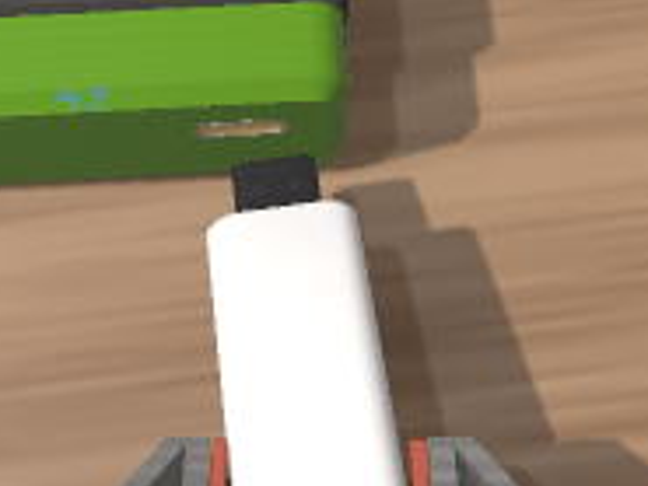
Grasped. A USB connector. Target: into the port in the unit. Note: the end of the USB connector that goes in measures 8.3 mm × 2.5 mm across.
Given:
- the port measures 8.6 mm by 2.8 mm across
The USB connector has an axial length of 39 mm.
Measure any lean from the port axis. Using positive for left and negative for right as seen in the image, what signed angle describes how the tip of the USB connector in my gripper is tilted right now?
5°

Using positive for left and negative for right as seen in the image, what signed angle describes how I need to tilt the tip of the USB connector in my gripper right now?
-5°

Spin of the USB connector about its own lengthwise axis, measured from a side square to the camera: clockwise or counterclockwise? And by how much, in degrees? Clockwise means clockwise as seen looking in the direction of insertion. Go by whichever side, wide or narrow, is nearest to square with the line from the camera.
Clockwise, 2°

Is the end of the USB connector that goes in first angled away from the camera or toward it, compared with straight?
away

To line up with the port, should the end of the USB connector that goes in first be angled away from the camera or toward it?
toward

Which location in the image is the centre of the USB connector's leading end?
[273, 163]

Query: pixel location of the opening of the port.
[241, 128]

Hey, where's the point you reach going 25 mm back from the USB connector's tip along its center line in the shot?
[308, 416]

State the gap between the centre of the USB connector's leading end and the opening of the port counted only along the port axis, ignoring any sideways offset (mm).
3.4 mm

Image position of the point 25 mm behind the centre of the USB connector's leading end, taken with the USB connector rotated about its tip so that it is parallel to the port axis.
[283, 438]

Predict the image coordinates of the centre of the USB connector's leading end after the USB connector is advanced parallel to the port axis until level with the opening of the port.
[271, 130]
